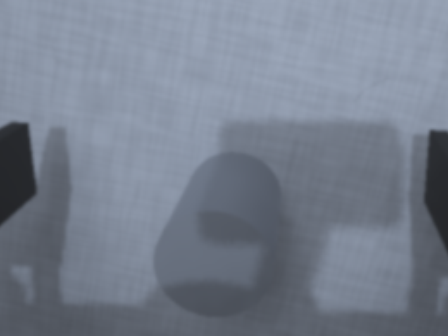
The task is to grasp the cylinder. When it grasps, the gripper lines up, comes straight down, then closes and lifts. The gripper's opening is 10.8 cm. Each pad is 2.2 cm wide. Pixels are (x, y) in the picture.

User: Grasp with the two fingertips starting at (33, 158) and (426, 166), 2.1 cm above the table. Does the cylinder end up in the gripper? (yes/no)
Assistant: no
